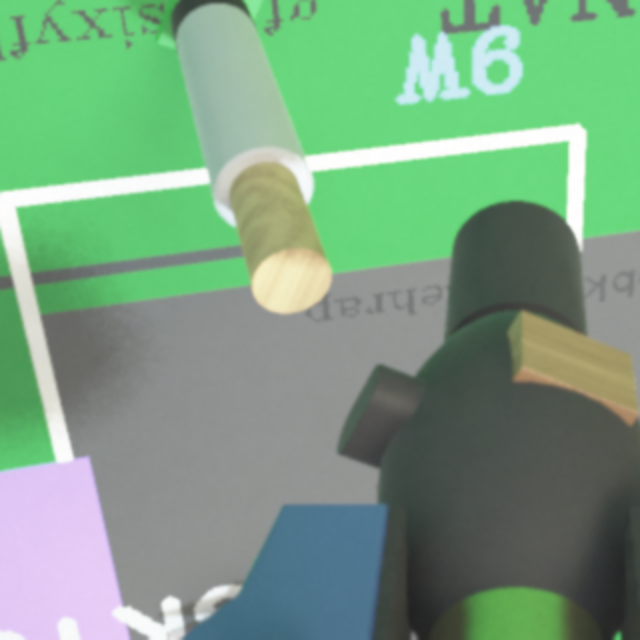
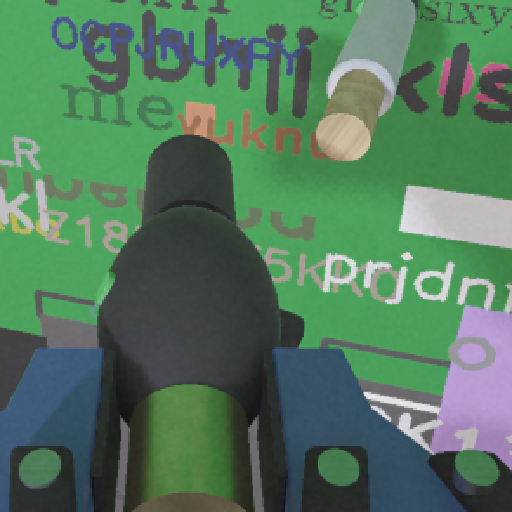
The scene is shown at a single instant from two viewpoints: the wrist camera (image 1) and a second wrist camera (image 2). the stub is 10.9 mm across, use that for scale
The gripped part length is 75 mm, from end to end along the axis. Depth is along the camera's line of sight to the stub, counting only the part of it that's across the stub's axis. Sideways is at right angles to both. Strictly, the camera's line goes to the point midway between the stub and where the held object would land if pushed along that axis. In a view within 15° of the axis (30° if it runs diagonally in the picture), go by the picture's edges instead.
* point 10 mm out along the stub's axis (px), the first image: [306, 325]
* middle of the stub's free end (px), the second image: [342, 137]
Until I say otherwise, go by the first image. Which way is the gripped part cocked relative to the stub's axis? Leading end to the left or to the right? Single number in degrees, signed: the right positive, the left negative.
18
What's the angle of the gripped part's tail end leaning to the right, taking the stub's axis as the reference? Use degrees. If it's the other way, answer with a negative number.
-18
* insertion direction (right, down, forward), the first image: [-0.34, -0.48, 0.81]
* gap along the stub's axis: 12.6 mm
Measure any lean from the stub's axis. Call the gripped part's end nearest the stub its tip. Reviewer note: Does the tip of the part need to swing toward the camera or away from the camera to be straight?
The tip needs to swing 8° toward the camera.
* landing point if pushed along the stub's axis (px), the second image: [208, 142]
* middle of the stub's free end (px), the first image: [292, 281]
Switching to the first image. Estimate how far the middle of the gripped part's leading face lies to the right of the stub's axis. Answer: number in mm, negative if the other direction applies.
28.9
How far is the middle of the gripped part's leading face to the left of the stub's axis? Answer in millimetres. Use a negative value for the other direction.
-28.9
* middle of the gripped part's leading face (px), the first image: [516, 253]
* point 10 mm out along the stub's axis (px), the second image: [333, 161]
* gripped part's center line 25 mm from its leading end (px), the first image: [516, 377]
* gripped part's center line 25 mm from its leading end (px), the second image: [189, 250]
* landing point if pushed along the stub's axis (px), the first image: [486, 203]
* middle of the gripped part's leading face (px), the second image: [189, 170]
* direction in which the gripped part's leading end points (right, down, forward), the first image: [0.00, -0.48, 0.88]
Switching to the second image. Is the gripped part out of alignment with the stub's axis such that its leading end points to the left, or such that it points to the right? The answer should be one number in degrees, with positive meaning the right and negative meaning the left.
-19
